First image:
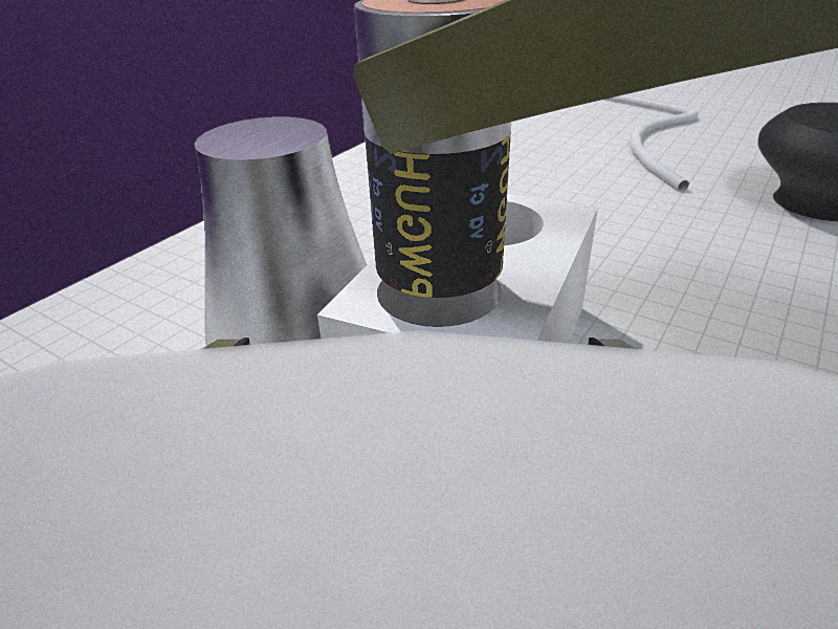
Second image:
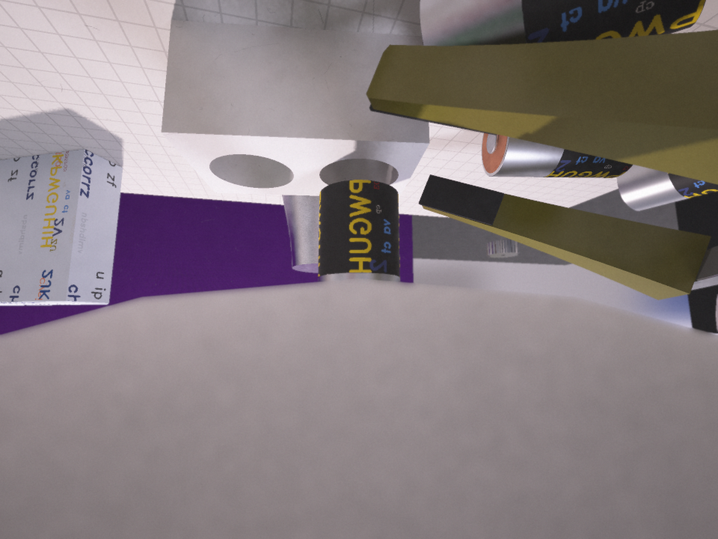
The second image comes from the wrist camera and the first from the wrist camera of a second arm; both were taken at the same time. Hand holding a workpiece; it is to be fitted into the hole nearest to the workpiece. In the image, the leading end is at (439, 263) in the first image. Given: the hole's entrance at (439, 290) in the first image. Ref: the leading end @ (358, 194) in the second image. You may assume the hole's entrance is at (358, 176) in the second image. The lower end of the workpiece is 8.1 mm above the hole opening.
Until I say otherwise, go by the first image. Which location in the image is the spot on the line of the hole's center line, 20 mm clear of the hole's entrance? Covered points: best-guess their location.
(438, 222)

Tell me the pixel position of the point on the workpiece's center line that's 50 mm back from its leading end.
(436, 58)

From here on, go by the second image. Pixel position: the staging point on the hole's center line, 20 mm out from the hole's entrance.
(358, 222)

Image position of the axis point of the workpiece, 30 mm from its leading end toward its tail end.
(358, 265)

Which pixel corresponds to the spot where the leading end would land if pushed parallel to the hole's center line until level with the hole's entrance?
(358, 176)

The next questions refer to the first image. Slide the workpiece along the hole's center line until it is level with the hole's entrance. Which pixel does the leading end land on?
(439, 290)
